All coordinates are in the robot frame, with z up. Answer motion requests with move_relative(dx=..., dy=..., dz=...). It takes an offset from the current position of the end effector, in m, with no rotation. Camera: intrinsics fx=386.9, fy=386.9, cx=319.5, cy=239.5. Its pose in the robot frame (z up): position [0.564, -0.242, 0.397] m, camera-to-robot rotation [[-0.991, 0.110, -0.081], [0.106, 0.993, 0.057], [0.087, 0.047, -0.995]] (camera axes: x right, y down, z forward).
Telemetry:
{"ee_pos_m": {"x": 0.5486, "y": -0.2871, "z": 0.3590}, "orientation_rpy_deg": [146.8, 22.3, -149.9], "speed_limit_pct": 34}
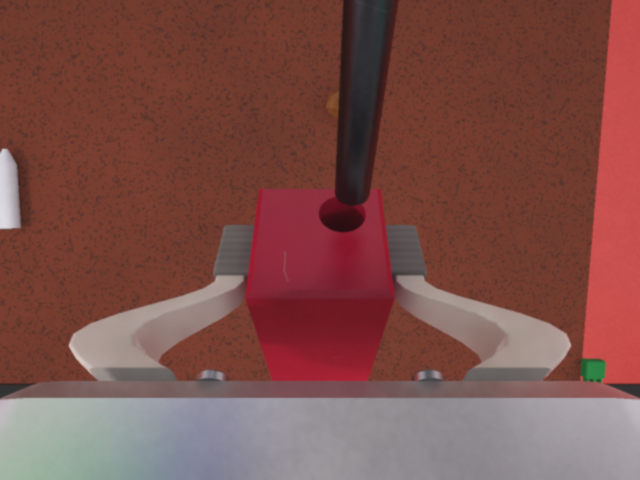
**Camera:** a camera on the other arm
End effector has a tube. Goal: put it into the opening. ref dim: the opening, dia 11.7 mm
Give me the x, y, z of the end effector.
{"x": 0.5486, "y": -0.2871, "z": 0.3590}
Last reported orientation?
[146.8, 22.3, -149.9]
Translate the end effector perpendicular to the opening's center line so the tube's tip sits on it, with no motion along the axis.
move_relative(dx=0.0015, dy=-0.0014, dz=-0.0011)
